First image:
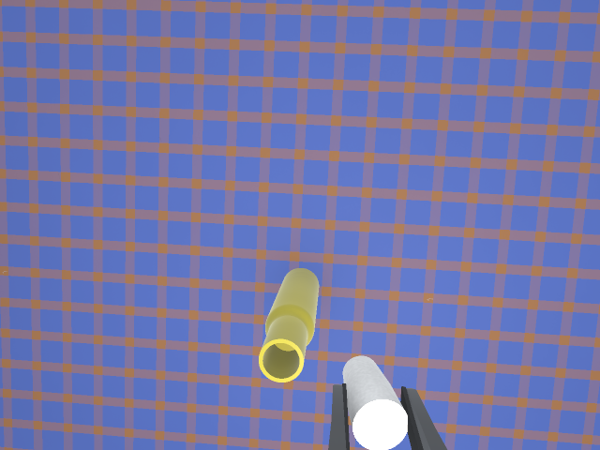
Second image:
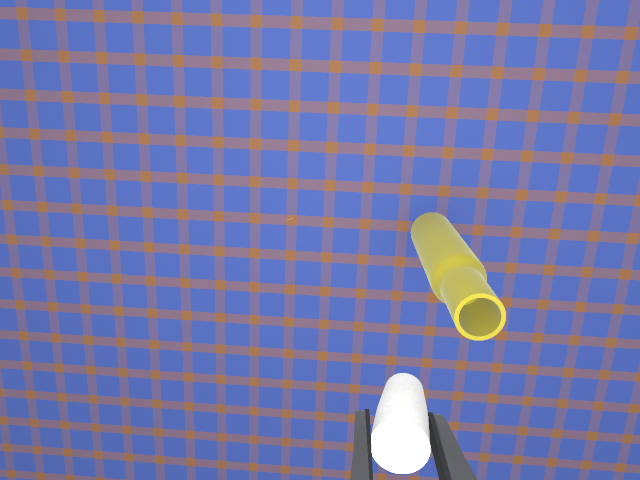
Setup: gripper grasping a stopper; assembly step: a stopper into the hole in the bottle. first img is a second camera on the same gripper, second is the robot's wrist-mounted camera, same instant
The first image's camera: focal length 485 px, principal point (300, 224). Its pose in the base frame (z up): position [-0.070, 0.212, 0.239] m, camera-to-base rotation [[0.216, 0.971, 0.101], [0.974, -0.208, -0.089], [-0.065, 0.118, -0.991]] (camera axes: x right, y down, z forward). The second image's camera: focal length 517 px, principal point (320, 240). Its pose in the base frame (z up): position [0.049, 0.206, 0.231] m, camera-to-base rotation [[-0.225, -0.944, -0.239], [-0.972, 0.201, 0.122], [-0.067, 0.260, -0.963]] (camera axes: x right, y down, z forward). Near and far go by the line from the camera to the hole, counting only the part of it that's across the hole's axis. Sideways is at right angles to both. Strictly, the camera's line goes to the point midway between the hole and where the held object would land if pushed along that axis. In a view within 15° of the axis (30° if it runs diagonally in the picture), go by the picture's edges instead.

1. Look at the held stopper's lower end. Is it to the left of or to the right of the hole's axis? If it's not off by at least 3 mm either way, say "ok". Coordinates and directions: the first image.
right

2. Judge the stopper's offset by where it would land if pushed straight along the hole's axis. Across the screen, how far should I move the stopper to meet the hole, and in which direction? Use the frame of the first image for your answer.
22.2 mm to the left

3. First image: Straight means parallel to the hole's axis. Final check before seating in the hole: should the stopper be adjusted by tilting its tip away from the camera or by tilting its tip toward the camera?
It should be adjusted by tilting its tip 3.2° away from the camera.

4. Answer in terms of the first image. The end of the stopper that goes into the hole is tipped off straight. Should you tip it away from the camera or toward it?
away

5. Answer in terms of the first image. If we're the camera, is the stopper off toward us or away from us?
toward us

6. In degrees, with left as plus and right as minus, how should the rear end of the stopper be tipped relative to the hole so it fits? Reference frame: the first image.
+7.5°

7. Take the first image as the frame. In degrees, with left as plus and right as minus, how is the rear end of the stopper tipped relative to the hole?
-7.5°

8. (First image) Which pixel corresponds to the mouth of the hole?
(281, 360)

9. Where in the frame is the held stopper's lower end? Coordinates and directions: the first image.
(360, 372)

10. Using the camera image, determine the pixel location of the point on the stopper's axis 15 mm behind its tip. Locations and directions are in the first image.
(372, 404)

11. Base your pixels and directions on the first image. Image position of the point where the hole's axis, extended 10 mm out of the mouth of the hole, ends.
(277, 374)

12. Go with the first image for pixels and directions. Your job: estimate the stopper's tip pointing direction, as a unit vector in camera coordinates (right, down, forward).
[-0.06, -0.18, 0.98]

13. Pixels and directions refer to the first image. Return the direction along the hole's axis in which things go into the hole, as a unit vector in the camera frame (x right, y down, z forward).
[0.07, -0.12, 0.99]

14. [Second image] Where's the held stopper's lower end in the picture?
(404, 390)

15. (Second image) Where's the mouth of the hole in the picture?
(480, 317)

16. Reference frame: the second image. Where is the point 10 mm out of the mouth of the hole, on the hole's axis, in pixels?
(489, 333)

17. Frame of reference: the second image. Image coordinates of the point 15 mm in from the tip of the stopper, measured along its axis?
(401, 424)

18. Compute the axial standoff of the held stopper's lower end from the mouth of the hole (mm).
25.3

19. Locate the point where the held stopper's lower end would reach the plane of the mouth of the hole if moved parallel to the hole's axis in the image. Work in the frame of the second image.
(395, 342)

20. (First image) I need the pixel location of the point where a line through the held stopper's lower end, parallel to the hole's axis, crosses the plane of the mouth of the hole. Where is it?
(355, 337)
